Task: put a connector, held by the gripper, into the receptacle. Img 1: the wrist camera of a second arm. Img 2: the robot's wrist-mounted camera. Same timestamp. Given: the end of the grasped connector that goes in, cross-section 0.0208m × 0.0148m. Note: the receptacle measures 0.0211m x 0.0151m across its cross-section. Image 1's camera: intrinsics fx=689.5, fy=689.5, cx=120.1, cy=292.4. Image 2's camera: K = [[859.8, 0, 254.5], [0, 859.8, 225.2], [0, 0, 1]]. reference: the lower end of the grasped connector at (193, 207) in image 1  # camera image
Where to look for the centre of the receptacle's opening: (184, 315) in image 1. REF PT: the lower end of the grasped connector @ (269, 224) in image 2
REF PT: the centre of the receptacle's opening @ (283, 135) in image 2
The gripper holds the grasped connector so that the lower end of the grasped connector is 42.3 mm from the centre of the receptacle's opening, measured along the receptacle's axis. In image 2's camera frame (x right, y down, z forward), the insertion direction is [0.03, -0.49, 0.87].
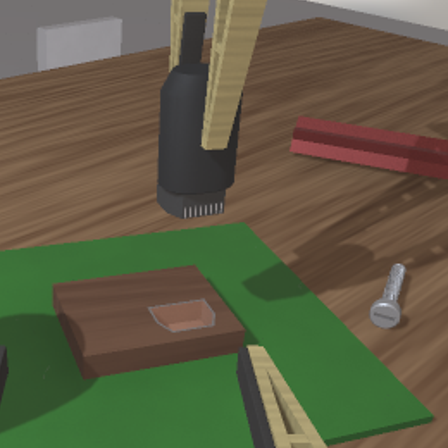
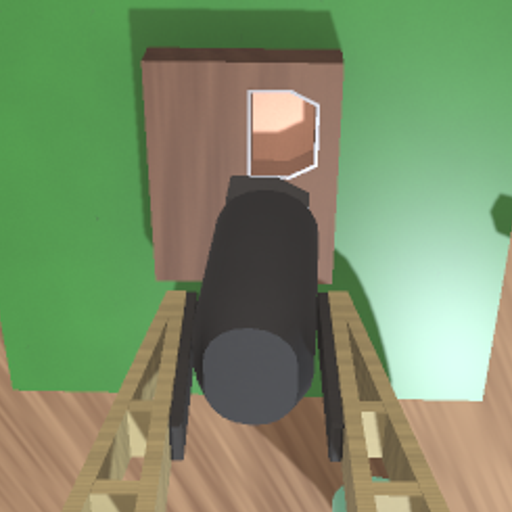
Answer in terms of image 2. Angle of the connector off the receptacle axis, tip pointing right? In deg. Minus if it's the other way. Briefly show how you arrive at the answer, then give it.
Tip at (269, 224)
30 mm back along its center line: (257, 318)
If it were straight, that would be at (266, 315)
The difference has a component of 8.6 px left
At about 6.15 px/mm, that's 8.6 / 6.15 = 1.4 mm
Its tail end leans asin(1.4 / 30) = 3° that way, so its tip points right
Final answer: 3

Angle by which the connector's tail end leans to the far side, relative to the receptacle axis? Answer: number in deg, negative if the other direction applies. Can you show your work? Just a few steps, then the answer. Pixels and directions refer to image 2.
Tip at (269, 224)
30 mm back along its center line: (257, 318)
If it were straight, that would be at (266, 315)
The difference has a component of 3.2 px to the far side
At about 5.02 px/mm, that's 3.2 / 5.02 = 0.6 mm
Its tail end leans asin(0.6 / 30) = 1° that way, so its tip points to the near side
Final answer: 1

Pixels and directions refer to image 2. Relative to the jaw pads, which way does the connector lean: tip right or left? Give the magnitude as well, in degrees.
Right, 4°

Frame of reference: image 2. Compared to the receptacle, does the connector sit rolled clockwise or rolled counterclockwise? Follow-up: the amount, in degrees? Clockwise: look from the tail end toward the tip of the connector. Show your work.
Across its tip, its midline runs from (231, 222) to (308, 225)
Matched to the receptacle, that would run from (231, 222) to (308, 225)
So it's rolled about 0°
Final answer: 0°
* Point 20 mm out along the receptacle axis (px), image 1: (190, 268)
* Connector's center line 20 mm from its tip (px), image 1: (197, 149)
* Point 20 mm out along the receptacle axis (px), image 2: (282, 173)
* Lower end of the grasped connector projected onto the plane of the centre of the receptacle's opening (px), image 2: (272, 135)
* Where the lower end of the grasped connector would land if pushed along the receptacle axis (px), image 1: (182, 312)

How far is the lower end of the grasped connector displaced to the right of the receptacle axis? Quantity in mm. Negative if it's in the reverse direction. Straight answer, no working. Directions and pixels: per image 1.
-1.1

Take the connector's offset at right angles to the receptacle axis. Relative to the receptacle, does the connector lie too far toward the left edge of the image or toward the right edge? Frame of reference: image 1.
It lies too far toward the left edge.

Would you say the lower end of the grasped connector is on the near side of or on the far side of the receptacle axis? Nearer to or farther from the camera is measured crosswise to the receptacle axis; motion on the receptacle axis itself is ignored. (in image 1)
Far side

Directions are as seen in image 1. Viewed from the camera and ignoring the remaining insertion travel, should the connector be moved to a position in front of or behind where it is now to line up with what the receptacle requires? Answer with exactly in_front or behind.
in_front
